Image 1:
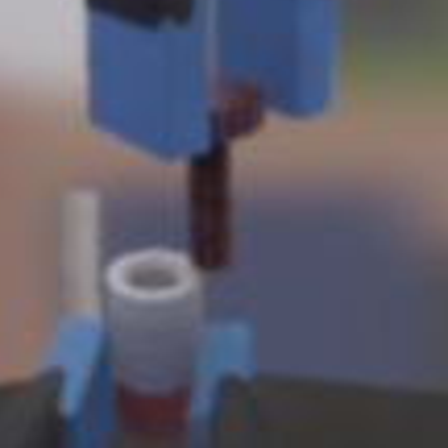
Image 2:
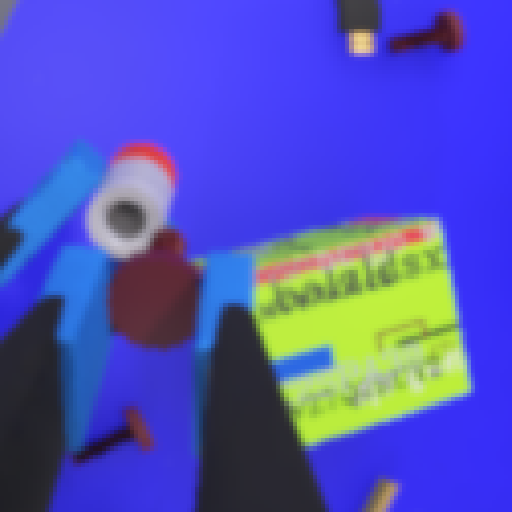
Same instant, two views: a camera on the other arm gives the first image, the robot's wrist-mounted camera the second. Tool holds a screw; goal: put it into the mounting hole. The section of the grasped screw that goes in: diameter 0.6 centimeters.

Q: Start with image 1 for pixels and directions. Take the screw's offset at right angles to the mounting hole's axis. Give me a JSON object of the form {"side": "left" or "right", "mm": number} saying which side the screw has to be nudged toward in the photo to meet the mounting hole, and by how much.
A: {"side": "left", "mm": 7.6}
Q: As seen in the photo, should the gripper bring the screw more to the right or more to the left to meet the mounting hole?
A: It should bring it more to the left.
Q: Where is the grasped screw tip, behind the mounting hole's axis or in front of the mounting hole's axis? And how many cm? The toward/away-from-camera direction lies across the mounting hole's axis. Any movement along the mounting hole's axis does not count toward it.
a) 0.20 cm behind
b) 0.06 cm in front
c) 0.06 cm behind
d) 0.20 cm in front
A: a
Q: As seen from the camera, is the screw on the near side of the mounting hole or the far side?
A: far
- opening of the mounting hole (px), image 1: [154, 274]
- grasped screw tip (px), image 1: [210, 263]
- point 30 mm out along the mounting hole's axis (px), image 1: [149, 59]
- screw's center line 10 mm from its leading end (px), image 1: [209, 195]
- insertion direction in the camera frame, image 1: [-0.02, 0.91, 0.40]
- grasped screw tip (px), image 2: [169, 243]
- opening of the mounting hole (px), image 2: [125, 222]
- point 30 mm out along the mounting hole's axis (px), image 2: [96, 306]
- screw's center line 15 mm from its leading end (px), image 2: [160, 280]
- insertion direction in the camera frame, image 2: [-0.02, -0.27, 0.96]
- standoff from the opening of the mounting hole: 0.04 cm
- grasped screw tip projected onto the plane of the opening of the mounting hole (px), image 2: [169, 242]
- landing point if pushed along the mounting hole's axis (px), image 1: [210, 266]
